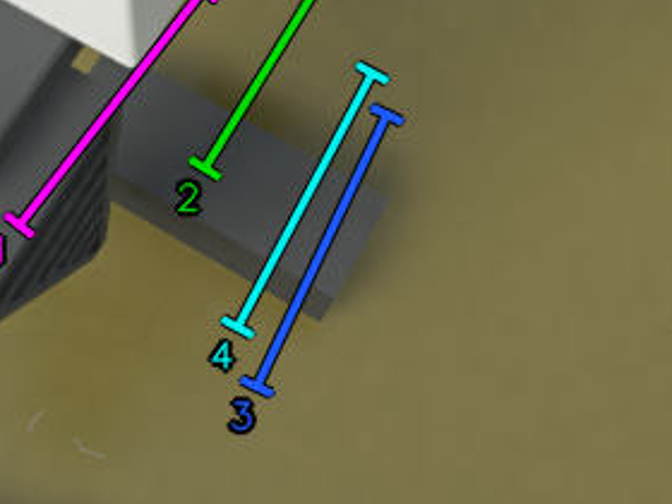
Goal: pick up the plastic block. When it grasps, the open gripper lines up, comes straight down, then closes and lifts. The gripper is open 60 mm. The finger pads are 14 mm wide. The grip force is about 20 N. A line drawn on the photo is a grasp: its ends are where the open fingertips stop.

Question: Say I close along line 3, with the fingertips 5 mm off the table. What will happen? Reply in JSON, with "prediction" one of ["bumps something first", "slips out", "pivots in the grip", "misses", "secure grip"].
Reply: {"prediction": "secure grip"}
